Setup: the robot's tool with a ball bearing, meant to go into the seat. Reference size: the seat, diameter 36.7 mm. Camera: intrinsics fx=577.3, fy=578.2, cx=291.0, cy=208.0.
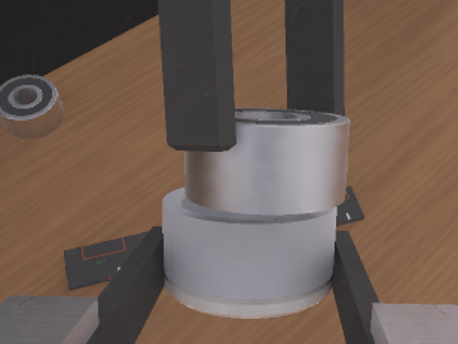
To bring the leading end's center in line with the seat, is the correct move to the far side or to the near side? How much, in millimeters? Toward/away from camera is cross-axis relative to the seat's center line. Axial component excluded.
Far side, 21 mm

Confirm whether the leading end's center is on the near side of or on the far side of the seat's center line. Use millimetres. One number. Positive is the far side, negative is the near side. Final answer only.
-21

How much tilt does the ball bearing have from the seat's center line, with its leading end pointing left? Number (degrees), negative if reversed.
0
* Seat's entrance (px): (250, 199)
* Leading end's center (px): (265, 193)
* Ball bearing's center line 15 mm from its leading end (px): (267, 126)
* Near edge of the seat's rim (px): (249, 218)
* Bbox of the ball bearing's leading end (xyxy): [185, 177, 344, 214]
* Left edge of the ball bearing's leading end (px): (185, 191)
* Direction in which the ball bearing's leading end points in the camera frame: [-0.04, 0.97, 0.26]
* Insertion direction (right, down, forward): [-0.04, 0.97, 0.26]
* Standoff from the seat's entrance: 7 mm
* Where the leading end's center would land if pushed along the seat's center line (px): (264, 222)
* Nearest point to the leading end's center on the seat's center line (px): (251, 173)
